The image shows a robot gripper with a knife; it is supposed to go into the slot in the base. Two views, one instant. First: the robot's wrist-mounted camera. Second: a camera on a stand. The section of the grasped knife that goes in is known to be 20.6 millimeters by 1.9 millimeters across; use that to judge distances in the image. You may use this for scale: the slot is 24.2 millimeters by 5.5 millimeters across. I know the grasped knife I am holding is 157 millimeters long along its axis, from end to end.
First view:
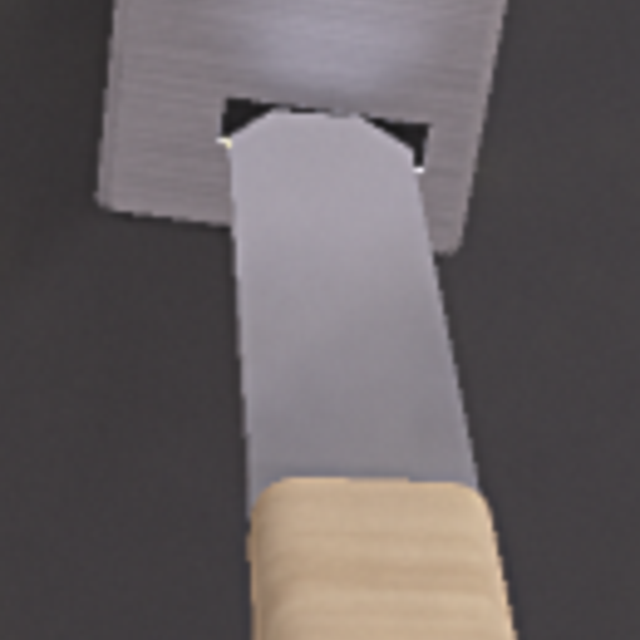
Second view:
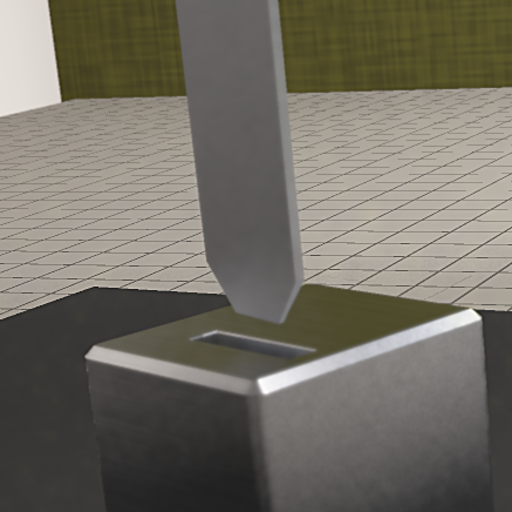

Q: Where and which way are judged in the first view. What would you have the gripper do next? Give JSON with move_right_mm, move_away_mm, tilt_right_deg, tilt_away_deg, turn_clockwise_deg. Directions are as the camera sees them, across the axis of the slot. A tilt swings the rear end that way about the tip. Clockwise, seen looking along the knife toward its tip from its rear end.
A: {"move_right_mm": 1.1, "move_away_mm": 3.6, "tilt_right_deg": -4, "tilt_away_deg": -4, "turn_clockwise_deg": 2}
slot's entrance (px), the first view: [324, 133]
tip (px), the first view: [315, 117]
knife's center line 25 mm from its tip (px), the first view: [330, 228]
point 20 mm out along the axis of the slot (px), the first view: [323, 208]
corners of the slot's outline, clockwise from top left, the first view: [224, 98], [429, 126], [422, 168], [219, 140]
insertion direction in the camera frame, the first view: [-0.04, -0.52, 0.85]
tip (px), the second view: [259, 317]
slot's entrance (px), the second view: [251, 344]
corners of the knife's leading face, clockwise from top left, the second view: [235, 312], [240, 310], [283, 322], [278, 323]
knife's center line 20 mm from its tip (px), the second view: [246, 196]
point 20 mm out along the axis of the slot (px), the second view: [238, 220]
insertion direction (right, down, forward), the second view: [0.07, 0.96, 0.26]
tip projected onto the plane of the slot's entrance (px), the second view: [261, 338]
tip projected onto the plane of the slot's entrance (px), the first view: [315, 105]
